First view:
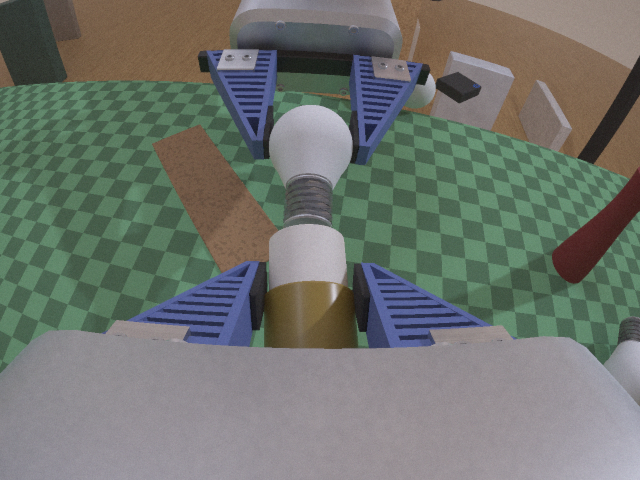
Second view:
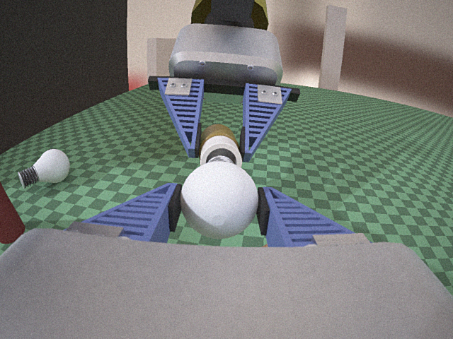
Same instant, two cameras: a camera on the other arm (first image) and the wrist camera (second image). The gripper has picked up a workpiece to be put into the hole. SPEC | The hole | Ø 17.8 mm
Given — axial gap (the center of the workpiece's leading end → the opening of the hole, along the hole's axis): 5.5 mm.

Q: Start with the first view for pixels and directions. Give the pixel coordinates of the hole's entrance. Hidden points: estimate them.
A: (306, 241)
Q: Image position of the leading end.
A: (307, 229)
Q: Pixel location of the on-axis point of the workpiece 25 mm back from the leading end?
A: (309, 170)
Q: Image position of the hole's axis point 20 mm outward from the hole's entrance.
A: (304, 190)
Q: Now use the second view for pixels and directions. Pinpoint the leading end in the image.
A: (220, 169)
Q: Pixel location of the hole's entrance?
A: (221, 163)
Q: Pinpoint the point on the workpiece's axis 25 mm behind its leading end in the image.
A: (219, 188)
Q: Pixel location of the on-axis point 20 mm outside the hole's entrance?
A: (223, 176)
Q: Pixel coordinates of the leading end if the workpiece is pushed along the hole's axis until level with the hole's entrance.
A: (220, 166)
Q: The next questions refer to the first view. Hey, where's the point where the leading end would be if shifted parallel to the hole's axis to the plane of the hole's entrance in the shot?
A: (308, 244)
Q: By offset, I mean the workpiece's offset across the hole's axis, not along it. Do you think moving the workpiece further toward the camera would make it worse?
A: No
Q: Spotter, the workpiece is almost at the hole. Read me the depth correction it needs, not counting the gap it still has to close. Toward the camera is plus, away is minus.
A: +1.9 mm
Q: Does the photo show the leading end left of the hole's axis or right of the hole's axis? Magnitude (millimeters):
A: 0.5 mm right
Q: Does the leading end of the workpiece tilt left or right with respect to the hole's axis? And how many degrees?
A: 4° left
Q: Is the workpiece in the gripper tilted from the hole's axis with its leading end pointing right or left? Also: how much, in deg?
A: 4° left
